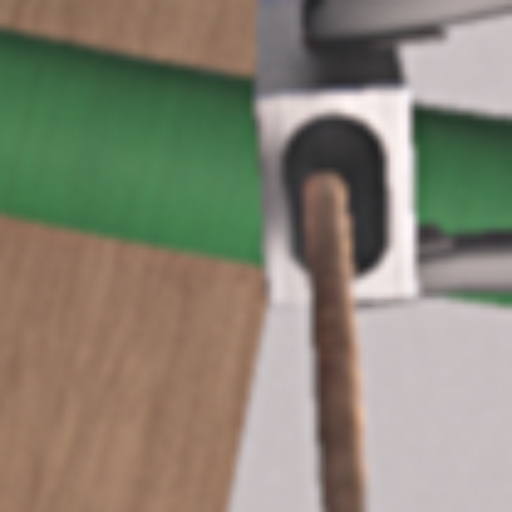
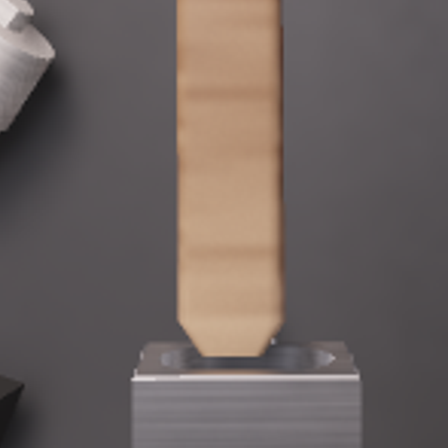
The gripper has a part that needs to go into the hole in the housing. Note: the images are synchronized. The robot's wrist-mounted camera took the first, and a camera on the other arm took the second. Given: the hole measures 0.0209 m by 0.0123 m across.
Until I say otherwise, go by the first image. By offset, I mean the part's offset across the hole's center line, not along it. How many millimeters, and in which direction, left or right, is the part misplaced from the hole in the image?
1 mm, left
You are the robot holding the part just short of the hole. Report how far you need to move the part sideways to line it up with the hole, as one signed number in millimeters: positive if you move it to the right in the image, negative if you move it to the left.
+1 mm
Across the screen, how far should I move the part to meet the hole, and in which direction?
1 mm to the right
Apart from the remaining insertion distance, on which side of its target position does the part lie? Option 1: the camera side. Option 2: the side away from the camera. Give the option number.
2
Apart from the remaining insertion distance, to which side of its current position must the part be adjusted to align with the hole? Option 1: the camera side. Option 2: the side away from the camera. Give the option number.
1
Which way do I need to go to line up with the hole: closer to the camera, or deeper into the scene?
Closer to the camera.
